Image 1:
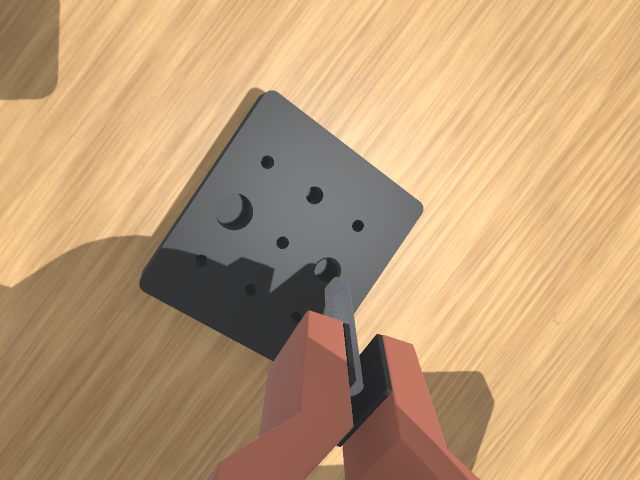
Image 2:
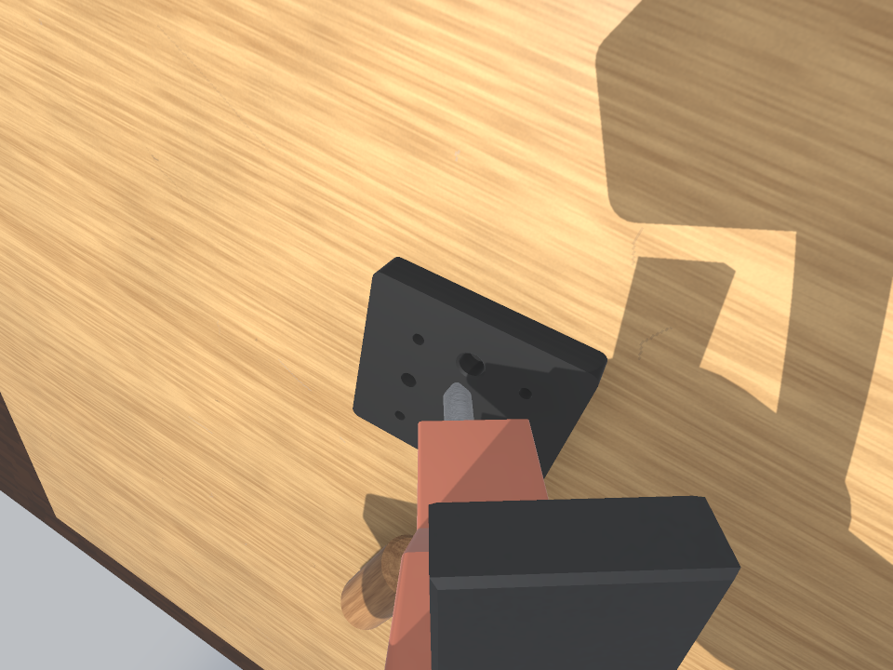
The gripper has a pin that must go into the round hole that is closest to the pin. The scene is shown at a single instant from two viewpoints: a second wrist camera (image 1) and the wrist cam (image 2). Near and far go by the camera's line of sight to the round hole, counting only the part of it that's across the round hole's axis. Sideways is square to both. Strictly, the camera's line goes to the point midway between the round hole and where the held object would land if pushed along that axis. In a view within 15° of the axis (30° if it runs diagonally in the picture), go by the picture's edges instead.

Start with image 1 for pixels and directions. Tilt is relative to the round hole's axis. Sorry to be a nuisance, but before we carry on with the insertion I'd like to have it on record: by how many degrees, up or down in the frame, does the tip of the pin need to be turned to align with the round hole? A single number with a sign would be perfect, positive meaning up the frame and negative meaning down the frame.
-25°
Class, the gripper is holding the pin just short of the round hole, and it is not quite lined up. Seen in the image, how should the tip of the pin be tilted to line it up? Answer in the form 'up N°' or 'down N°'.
down 25°
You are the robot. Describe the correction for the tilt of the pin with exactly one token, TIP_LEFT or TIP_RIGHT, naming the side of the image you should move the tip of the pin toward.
TIP_LEFT
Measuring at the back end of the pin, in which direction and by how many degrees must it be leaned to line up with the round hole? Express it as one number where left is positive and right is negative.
-12°
